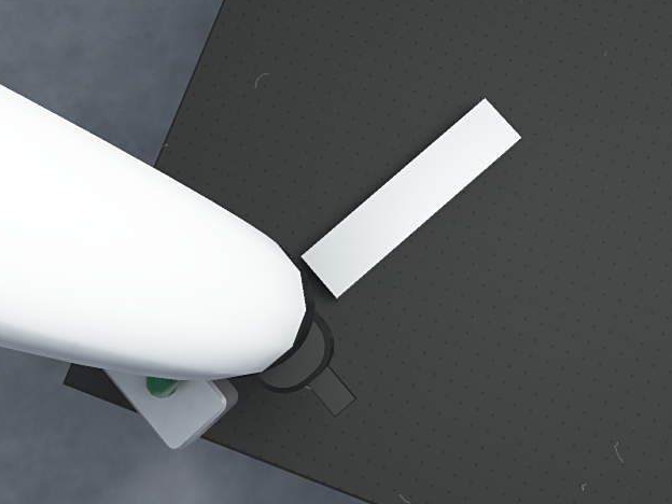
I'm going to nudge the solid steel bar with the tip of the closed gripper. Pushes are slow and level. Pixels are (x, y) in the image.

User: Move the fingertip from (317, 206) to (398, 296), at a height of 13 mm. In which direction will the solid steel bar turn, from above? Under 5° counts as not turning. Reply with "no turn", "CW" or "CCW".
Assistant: CCW
